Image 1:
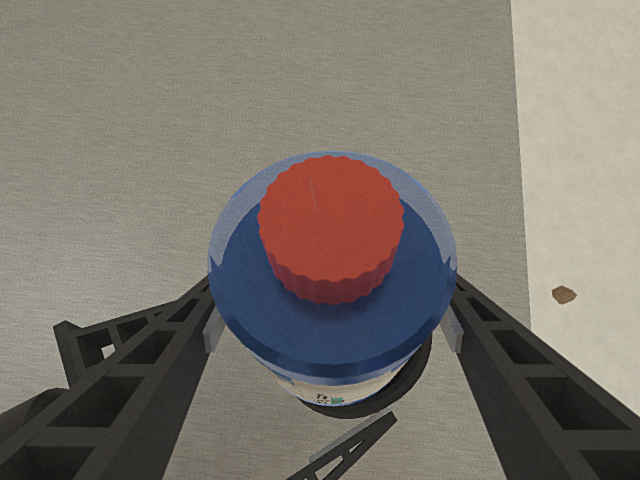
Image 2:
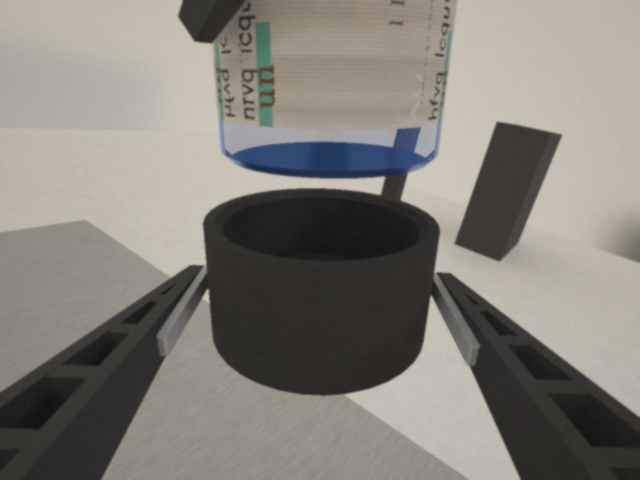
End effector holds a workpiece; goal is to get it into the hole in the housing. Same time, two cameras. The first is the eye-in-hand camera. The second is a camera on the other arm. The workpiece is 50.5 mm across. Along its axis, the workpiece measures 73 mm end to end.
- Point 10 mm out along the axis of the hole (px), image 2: (322, 181)
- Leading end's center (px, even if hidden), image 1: (332, 325)
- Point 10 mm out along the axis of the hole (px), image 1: (349, 317)
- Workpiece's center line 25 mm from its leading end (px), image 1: (331, 301)
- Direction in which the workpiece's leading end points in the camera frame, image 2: [-0.01, 0.93, 0.38]
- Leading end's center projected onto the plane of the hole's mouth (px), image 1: (331, 337)
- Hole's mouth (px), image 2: (321, 217)
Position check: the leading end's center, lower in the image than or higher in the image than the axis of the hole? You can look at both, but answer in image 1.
Lower
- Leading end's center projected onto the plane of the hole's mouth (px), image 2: (326, 227)
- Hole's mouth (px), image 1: (348, 324)
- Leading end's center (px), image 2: (328, 156)
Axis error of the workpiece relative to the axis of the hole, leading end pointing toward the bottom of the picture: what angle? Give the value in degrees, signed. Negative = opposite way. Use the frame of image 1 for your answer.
1
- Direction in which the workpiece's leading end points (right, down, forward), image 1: [0.03, 0.45, 0.89]
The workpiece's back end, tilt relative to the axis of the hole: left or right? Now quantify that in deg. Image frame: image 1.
1 deg left
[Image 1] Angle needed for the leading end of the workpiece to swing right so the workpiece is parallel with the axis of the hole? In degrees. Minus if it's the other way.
-1
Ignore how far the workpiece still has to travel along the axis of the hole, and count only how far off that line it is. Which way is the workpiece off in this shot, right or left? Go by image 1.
It's off to the left.
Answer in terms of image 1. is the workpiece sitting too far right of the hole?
no
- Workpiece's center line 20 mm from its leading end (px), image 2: (330, 65)
